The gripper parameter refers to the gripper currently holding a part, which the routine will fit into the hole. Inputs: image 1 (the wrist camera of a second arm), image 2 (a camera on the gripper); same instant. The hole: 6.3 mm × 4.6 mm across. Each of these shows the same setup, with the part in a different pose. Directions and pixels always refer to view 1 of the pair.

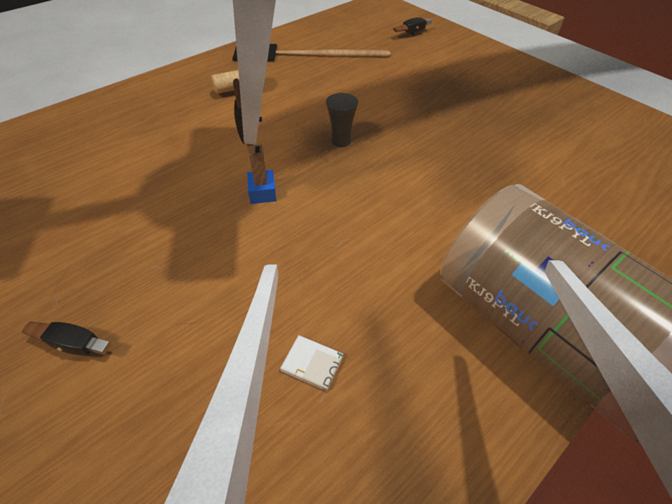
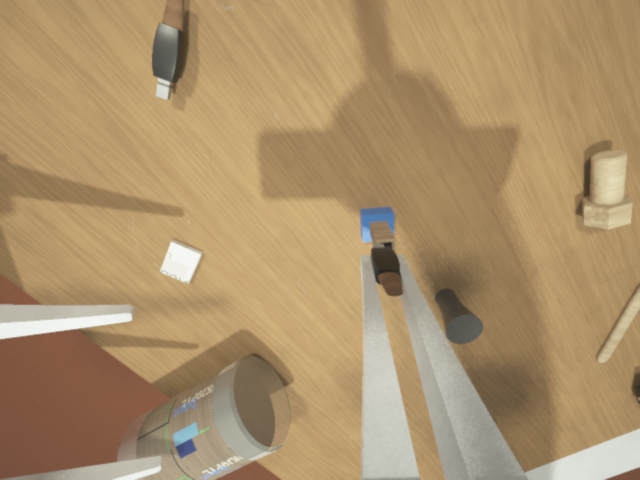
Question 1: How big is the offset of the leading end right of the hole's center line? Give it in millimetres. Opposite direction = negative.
-2.1
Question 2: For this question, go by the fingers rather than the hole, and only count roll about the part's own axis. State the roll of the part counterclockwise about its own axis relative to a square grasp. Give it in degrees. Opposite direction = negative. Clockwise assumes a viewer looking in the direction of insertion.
0.0
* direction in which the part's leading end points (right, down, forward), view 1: [0.03, 0.62, 0.78]
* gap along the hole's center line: 2.9 mm

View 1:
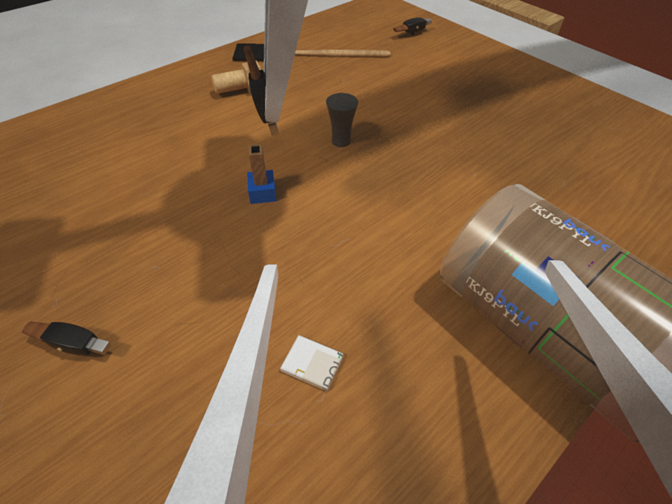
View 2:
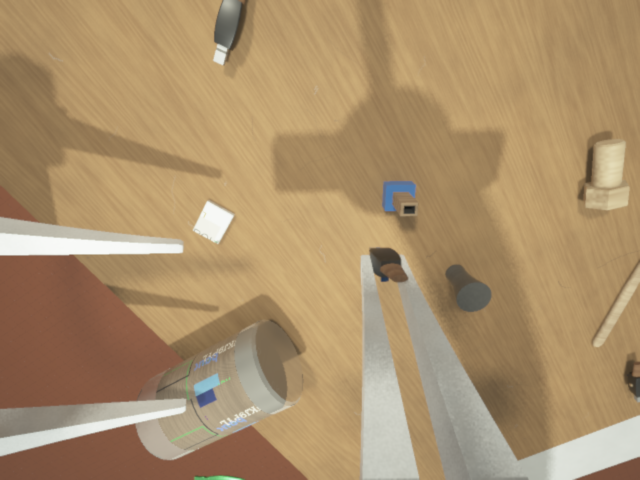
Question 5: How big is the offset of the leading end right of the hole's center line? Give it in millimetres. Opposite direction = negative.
12.4
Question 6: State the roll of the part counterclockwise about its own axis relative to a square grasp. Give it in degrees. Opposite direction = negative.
1.1
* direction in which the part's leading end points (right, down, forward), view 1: [0.17, 0.66, 0.73]
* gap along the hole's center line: 28.1 mm

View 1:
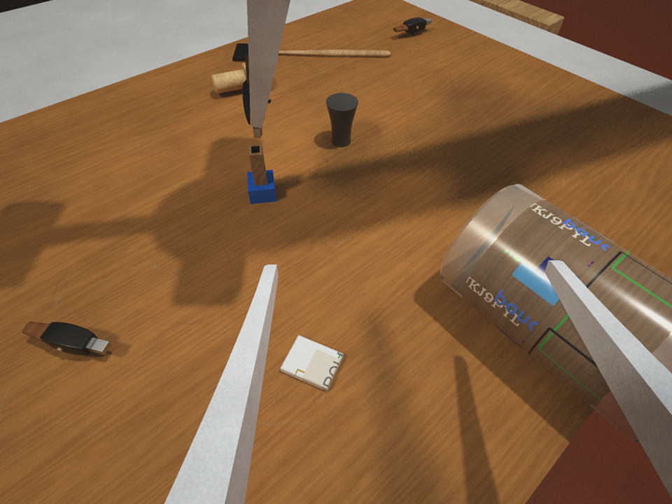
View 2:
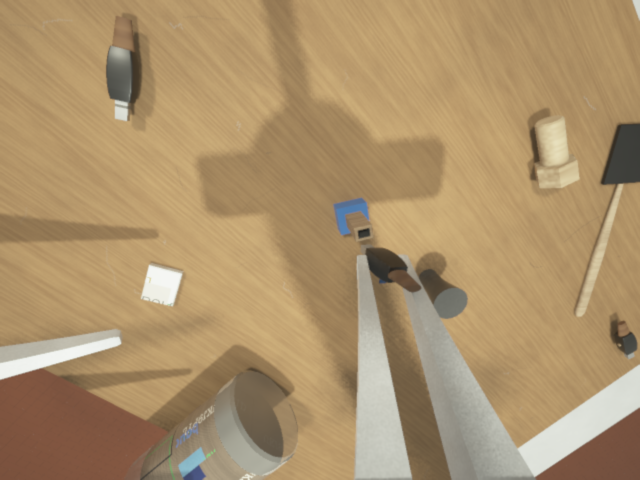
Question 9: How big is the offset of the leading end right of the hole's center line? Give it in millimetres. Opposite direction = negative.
3.0
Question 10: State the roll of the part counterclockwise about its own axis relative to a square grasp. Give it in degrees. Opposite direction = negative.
-6.3
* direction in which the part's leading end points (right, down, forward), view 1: [0.00, 0.77, 0.64]
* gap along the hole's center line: 11.5 mm

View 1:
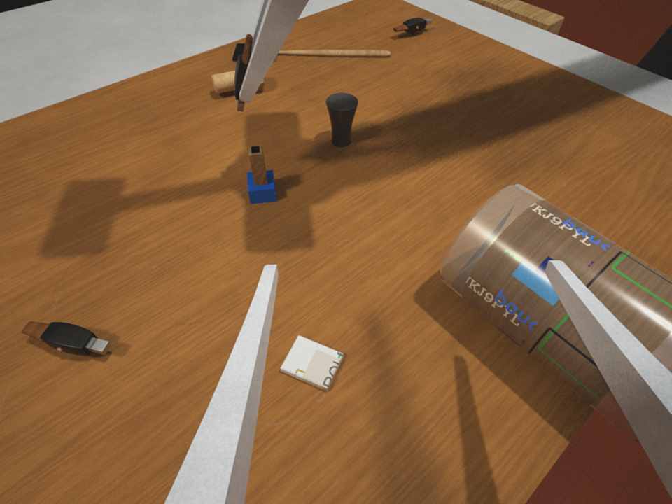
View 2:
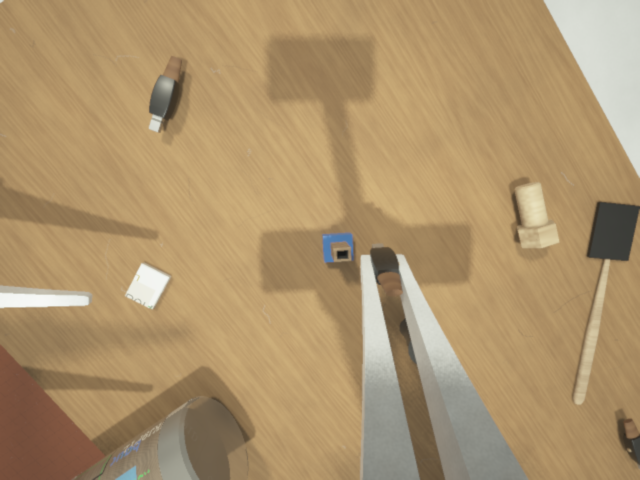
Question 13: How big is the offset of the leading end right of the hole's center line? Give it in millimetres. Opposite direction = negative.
-4.9
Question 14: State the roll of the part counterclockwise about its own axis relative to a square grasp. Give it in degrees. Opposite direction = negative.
4.1
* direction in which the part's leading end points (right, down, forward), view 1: [-0.29, 0.59, 0.75]
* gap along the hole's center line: 18.6 mm

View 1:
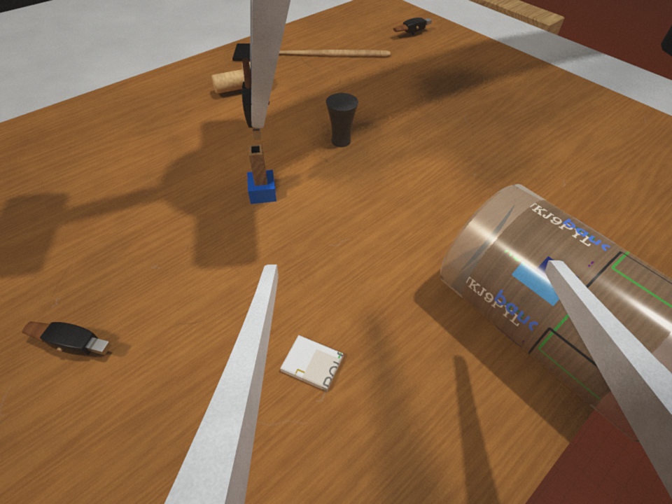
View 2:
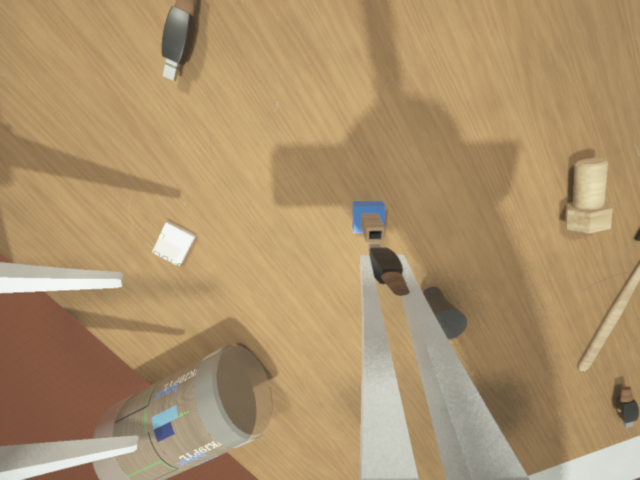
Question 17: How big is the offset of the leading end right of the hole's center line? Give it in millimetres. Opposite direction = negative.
2.4
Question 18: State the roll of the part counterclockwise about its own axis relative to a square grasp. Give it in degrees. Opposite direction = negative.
-3.5
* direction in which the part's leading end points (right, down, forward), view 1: [0.01, 0.71, 0.70]
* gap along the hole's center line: 10.3 mm

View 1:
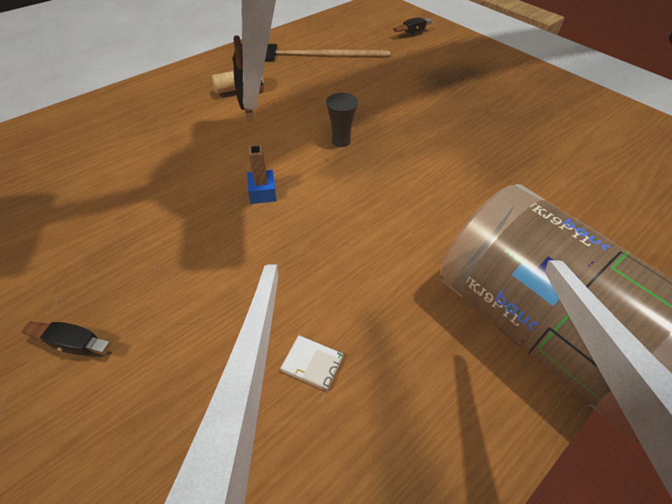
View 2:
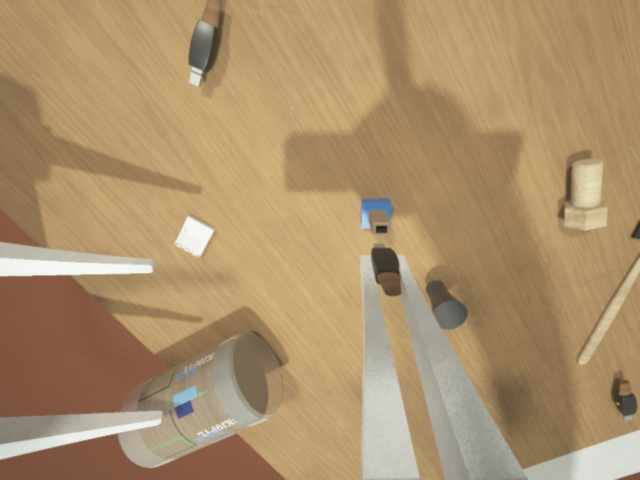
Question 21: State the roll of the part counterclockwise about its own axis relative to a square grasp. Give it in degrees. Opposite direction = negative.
0.0
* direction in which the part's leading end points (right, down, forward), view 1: [-0.02, 0.63, 0.77]
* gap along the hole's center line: 24.9 mm
